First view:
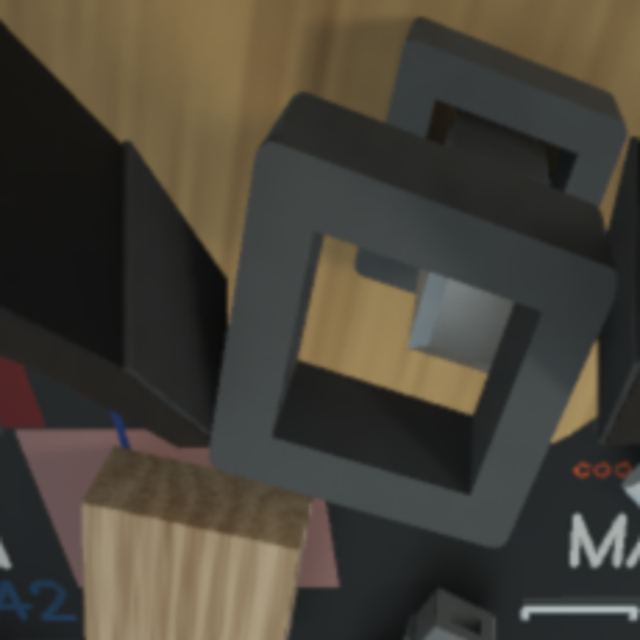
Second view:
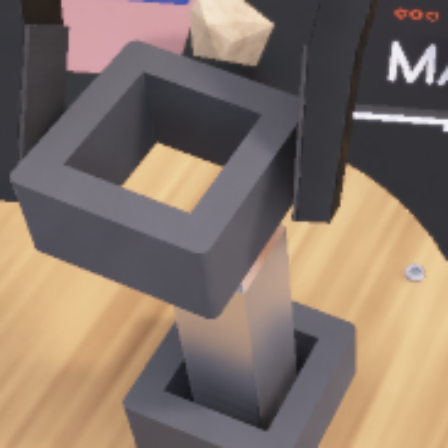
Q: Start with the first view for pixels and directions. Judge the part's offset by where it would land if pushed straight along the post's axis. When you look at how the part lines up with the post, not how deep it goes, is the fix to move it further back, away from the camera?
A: Yes
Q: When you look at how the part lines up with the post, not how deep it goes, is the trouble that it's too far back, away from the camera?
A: No
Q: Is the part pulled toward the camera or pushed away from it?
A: pulled
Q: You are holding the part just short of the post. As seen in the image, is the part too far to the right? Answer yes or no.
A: No
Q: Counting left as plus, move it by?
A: -7.7 mm
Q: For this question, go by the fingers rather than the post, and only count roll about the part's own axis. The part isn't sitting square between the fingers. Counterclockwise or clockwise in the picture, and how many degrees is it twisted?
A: Clockwise, 20.0°
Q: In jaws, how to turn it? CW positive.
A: -20.0°
